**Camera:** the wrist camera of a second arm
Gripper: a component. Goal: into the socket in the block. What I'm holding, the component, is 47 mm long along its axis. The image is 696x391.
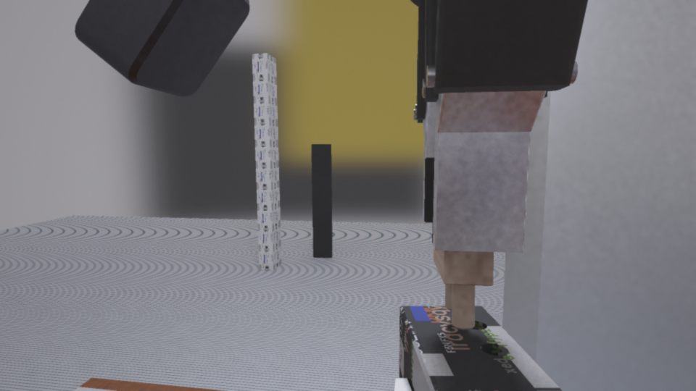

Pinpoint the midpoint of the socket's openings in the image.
[484, 336]

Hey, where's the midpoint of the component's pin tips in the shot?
[458, 317]

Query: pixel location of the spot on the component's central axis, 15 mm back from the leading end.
[459, 269]

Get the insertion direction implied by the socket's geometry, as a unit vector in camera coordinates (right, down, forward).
[0.00, 1.00, 0.08]

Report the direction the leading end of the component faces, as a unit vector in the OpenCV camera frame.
[-0.01, 1.00, 0.02]

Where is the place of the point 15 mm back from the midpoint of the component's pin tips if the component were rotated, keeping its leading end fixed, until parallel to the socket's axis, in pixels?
[459, 270]

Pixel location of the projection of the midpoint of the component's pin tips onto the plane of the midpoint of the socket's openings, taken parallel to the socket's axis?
[458, 331]

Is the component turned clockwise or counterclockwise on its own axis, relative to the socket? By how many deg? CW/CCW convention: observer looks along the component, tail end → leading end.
Clockwise, 7°

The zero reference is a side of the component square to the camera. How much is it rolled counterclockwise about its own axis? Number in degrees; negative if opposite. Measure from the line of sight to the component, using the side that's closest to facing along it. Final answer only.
8

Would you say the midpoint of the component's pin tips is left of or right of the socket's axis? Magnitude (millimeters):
Left, 8 mm

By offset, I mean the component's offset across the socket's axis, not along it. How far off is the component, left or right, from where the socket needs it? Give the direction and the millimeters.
8 mm left

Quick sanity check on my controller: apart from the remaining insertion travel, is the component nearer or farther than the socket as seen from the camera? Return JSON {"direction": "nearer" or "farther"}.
{"direction": "farther"}

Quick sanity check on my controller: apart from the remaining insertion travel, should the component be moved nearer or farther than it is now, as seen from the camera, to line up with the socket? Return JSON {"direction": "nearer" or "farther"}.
{"direction": "nearer"}

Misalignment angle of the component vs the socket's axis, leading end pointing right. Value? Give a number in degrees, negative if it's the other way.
1

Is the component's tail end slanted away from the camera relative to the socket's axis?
Yes
